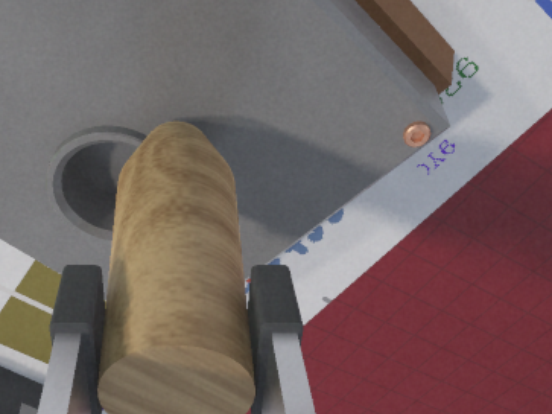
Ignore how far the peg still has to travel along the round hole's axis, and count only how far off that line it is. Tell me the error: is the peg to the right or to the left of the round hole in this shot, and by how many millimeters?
To the right, 12.9 millimeters
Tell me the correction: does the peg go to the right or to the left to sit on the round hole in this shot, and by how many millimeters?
To the left, 12.9 millimeters
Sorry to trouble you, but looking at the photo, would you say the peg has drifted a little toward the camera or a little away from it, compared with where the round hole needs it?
toward
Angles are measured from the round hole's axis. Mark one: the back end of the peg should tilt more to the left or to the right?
left
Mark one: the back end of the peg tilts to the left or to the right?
right
